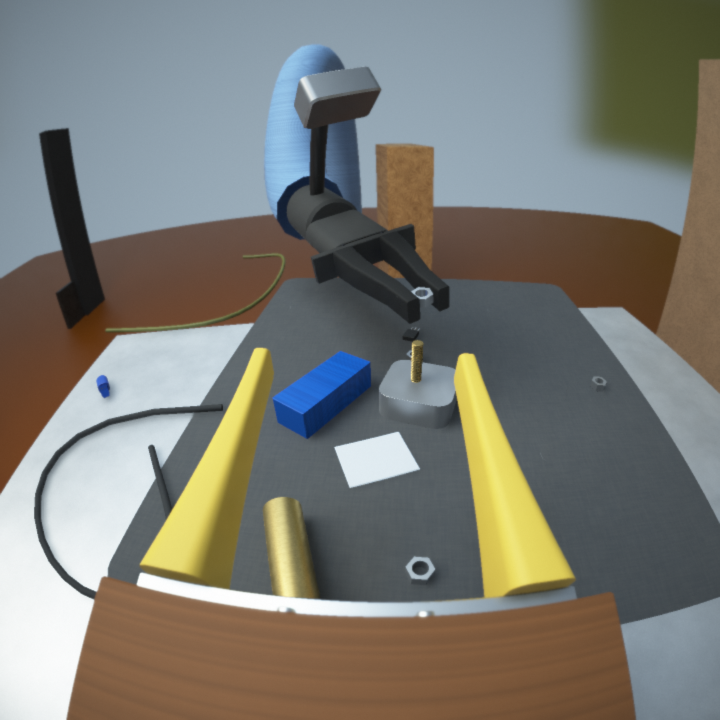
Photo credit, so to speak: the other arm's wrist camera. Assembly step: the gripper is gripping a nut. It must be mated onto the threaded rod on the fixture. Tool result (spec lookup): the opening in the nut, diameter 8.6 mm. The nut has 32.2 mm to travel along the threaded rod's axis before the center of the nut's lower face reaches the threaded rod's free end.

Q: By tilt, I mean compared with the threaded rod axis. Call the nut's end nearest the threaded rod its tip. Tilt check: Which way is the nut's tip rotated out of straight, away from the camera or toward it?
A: The tip is rotated 11.2° away from the camera.

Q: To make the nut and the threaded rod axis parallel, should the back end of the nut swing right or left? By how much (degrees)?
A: 4.3 degrees right

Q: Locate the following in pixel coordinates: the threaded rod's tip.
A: (417, 342)

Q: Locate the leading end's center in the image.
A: (422, 301)

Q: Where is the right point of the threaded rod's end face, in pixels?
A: (423, 343)

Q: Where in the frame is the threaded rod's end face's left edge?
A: (412, 342)

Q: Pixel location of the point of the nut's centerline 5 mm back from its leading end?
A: (421, 295)

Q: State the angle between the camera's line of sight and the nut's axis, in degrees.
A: 55.1

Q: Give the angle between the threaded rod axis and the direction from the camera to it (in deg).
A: 60.3

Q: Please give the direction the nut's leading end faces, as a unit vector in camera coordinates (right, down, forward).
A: [0.14, 0.73, 0.67]

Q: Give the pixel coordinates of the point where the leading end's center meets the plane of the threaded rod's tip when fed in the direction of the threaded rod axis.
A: (420, 344)

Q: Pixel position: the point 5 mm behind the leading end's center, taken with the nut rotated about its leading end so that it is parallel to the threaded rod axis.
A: (422, 294)
